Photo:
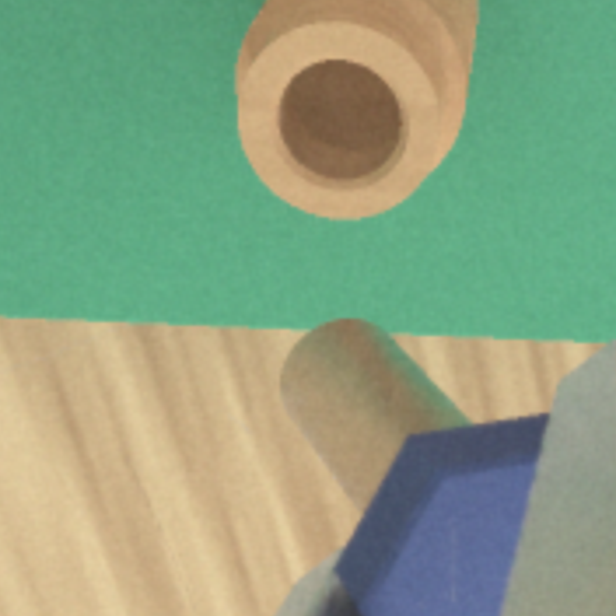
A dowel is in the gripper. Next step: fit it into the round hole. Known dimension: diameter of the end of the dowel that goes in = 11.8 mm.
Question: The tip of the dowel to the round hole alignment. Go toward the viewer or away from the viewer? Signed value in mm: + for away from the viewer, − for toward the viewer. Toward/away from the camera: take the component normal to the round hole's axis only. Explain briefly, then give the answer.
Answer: Leading end at [341, 378], round hole at [338, 123]
Gap along the axis ≈ 20.8 mm
Pushed straight in, it lands at [364, 286]
Its miss has a component of 147.3 px away from the viewer
Scale that way ≈ 9.34 px/mm
Offset = 147.3 / 9.34 = 15.8 mm
Final answer: -15.8
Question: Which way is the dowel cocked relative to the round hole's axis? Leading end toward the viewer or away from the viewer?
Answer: away
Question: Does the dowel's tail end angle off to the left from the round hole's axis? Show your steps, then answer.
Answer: Leading end at [341, 378]
30 mm back along its center line: [470, 533]
If it were straight, that would be at [296, 561]
The difference has a component of 159.5 px to the right
At about 13.22 px/mm, that's 159.5 / 13.22 = 12.1 mm
Its tail end leans asin(12.1 / 30) = 24° that way, so its leading end points to the left
Final answer: no
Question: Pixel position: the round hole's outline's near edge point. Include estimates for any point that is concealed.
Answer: [355, 65]
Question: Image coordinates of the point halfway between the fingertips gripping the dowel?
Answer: [469, 479]
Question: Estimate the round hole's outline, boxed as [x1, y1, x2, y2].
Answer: [277, 62, 400, 182]
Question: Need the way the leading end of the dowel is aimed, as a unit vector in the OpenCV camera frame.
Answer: [-0.41, -0.43, 0.80]
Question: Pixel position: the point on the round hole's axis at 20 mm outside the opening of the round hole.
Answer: [312, 197]
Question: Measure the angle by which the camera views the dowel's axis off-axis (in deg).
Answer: 31°
